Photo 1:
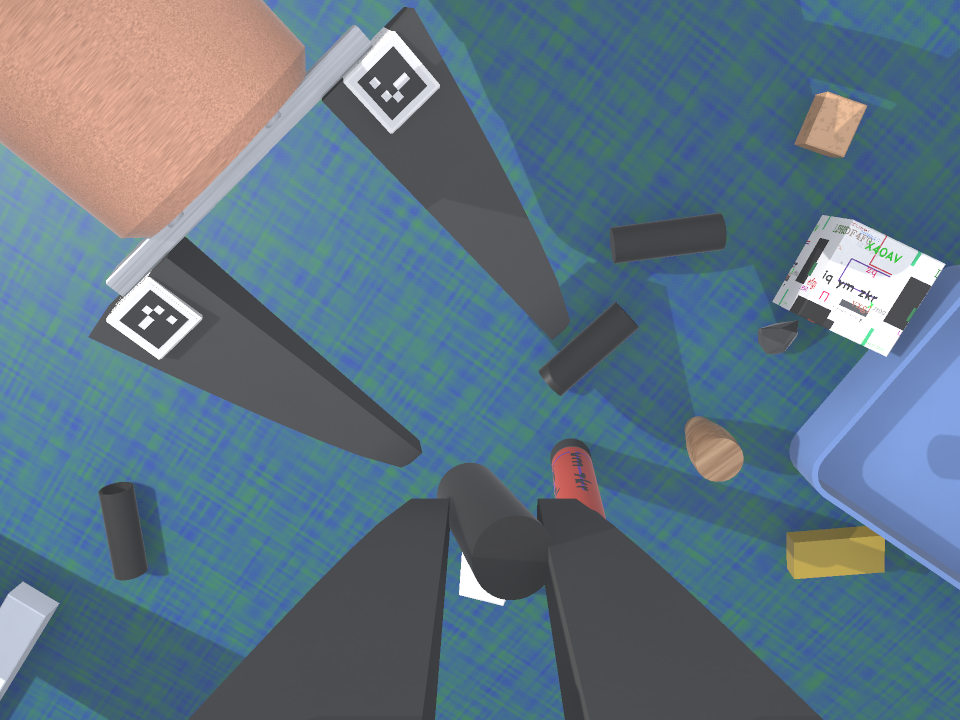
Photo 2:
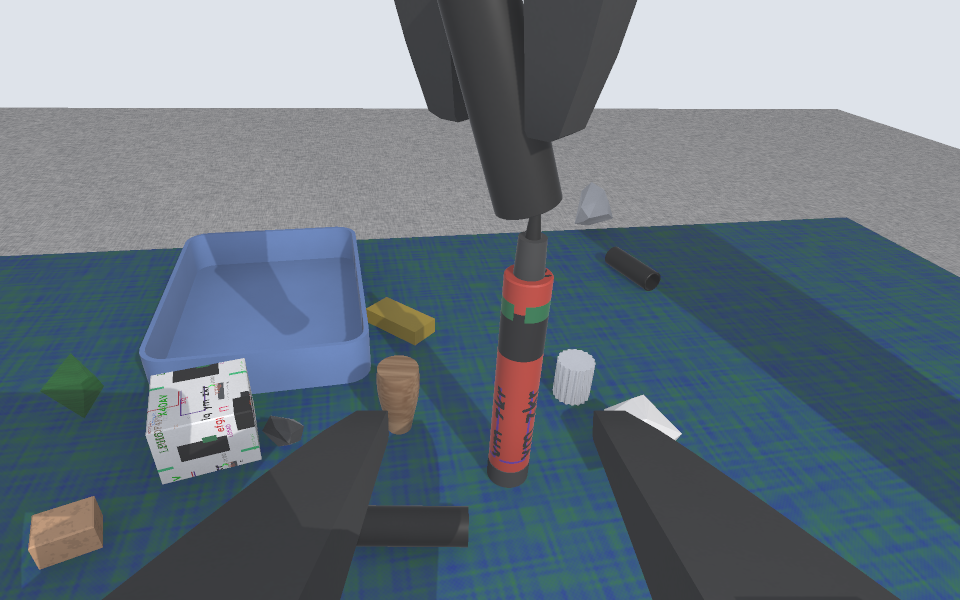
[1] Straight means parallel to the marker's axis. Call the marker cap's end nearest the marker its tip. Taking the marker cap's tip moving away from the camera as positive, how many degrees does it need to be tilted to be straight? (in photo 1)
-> -10°
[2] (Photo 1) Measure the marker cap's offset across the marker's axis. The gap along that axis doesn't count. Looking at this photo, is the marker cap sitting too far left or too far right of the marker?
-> It's sitting too far left.
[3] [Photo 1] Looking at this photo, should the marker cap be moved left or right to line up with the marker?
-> It should be moved right.
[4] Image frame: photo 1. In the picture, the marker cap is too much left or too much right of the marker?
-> Too much left
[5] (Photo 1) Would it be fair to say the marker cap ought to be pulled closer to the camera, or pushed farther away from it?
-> pushed
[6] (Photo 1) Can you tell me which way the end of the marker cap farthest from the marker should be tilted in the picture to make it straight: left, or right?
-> Left
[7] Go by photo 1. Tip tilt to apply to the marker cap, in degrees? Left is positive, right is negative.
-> -15°
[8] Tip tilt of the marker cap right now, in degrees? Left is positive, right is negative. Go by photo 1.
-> +15°
